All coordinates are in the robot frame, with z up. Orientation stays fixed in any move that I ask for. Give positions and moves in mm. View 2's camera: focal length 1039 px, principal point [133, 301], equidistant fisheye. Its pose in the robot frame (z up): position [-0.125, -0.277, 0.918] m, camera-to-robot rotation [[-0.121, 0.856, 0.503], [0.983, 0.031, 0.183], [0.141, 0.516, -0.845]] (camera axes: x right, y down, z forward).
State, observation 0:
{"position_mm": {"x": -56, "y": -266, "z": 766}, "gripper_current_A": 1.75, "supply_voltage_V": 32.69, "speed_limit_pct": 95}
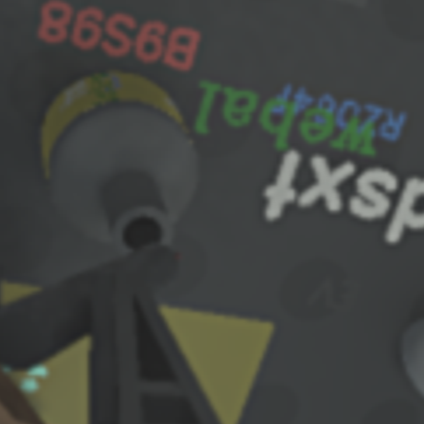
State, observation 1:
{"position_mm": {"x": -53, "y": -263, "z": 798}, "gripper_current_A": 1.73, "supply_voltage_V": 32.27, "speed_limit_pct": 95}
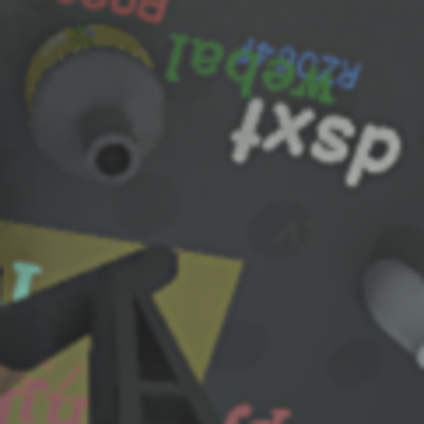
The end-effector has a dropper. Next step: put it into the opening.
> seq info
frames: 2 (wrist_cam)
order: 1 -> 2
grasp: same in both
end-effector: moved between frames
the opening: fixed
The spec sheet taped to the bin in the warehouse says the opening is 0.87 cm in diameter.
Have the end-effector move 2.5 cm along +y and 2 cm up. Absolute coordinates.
{"x": -53, "y": -238, "z": 818}
